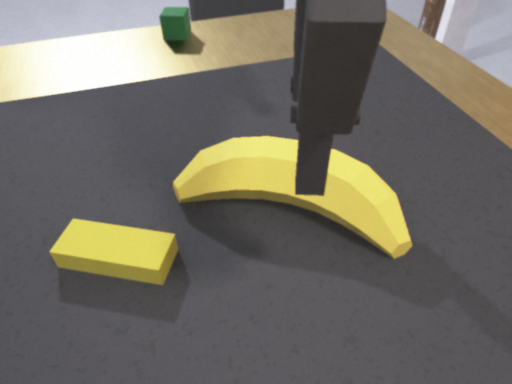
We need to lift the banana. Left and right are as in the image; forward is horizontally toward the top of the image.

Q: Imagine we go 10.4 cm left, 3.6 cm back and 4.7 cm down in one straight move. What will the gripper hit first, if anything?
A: Nothing
